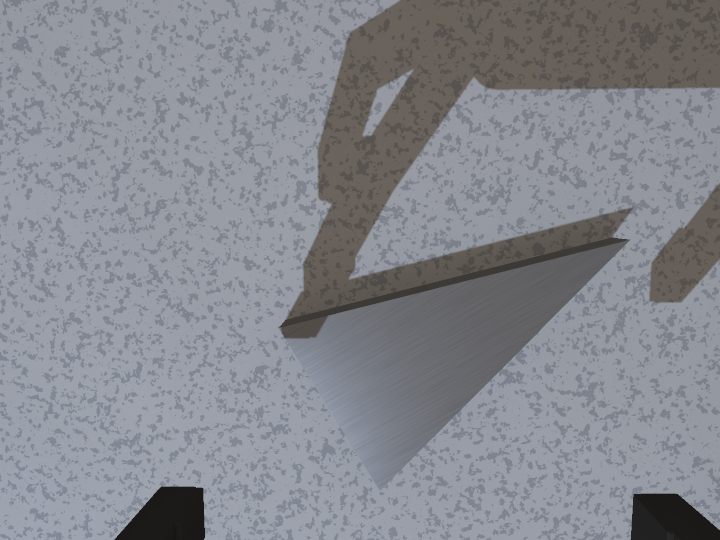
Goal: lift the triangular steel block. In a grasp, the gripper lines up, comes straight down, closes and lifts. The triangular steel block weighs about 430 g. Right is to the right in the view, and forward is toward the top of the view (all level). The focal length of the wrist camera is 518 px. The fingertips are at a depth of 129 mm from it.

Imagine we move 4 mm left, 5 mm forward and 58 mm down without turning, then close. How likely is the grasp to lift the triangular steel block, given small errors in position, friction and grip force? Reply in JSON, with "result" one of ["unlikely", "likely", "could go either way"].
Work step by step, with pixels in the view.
Open fingertips: [246, 407] and [541, 410]
Their height above the table: 7 mm
Way in: clear.
The fingers overlap it by 7 mm from their tips.
They meet a corner or a slope.
That's too steep for friction to hold.
Answer: {"result": "unlikely"}

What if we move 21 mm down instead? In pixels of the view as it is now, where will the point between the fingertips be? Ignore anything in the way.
[409, 473]

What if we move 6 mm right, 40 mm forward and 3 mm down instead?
[440, 354]
